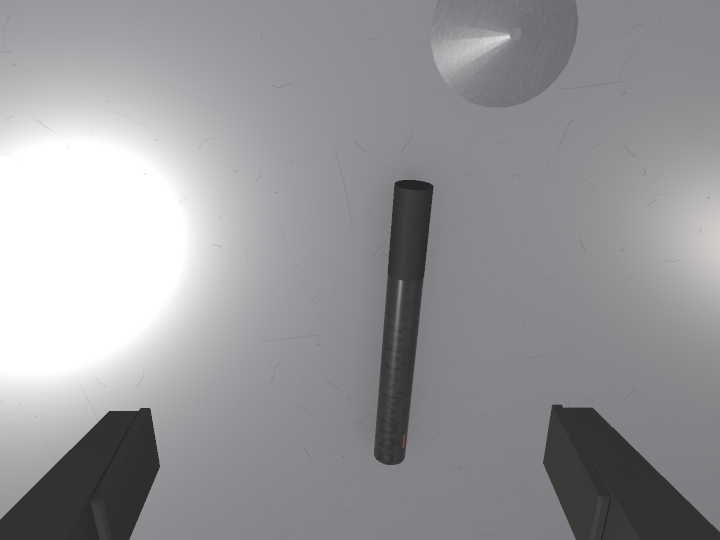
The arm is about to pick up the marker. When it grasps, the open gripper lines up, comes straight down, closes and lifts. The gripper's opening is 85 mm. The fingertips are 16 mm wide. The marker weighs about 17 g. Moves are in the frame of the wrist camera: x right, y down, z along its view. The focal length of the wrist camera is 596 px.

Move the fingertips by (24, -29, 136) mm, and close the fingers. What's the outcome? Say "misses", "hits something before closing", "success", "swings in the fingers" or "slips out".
success

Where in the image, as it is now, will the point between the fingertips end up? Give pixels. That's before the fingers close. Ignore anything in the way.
(409, 285)

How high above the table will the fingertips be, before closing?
7 mm

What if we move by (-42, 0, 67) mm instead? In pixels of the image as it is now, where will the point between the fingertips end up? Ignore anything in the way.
(228, 378)

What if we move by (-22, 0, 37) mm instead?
(276, 398)
